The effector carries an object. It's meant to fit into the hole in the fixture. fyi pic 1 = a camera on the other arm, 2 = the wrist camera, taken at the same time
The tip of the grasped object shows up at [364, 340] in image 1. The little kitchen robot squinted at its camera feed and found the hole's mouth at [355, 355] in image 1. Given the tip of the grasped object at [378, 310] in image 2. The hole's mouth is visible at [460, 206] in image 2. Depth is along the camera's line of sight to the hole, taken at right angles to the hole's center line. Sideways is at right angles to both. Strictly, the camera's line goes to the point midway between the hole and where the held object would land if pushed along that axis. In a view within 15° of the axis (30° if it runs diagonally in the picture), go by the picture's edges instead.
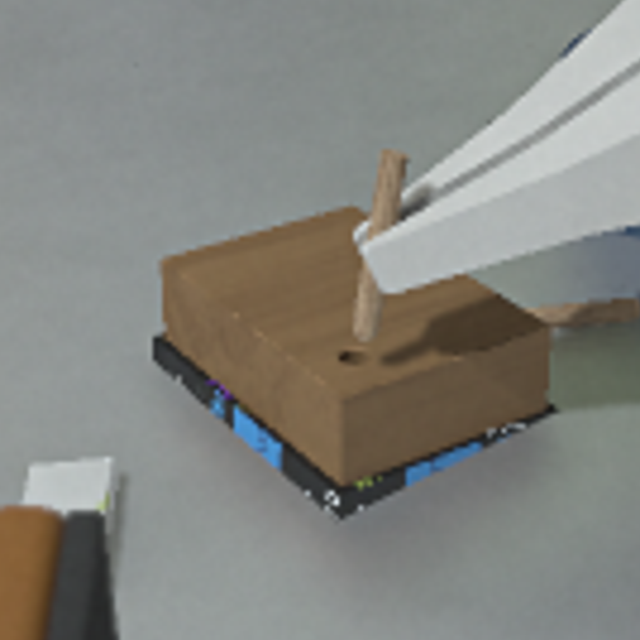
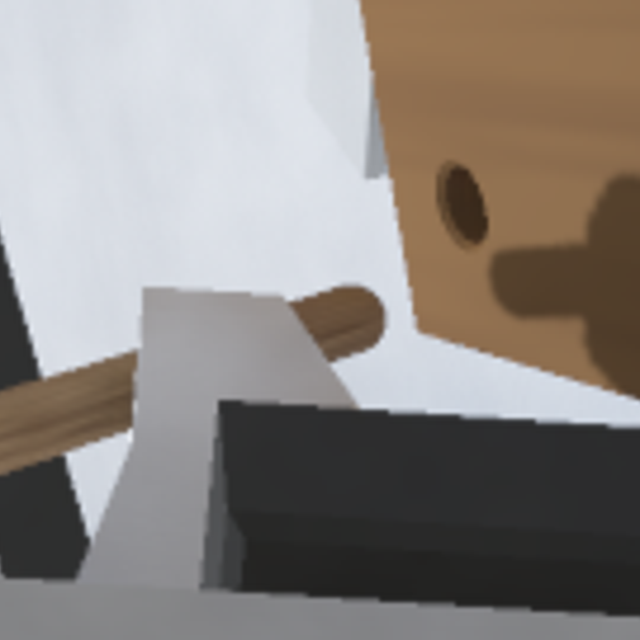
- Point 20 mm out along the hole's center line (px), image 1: [355, 261]
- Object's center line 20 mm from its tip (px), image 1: [380, 238]
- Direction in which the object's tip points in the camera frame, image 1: [-0.14, 0.93, 0.33]
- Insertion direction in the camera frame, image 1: [0.01, 0.90, 0.44]
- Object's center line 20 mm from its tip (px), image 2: [162, 380]
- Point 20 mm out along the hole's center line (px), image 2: [227, 265]
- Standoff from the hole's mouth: 7.2 mm
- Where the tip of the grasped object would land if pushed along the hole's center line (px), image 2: [458, 288]
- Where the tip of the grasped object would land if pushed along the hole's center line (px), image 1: [363, 373]
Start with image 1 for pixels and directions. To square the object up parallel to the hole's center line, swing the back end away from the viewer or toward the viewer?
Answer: Toward
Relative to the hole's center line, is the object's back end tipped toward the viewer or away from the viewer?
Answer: Away
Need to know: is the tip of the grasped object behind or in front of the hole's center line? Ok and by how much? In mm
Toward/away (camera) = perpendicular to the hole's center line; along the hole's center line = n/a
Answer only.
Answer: 6.9 mm in front
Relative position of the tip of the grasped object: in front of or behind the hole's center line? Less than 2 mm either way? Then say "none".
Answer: In front
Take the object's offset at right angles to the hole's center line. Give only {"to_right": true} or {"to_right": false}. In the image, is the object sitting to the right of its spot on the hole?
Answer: {"to_right": true}
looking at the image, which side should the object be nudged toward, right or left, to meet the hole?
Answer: left
